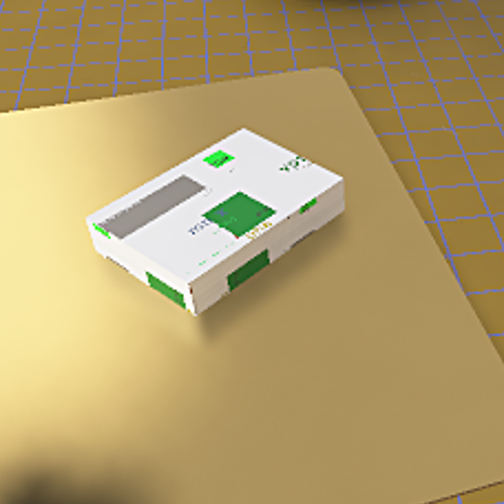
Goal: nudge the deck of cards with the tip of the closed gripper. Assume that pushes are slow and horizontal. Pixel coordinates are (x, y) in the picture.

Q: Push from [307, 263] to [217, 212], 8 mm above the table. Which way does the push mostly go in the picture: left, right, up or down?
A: left

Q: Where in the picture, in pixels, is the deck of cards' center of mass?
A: [221, 213]

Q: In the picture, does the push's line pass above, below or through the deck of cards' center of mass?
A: Through it

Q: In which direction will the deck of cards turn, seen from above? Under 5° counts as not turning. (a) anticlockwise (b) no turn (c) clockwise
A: b
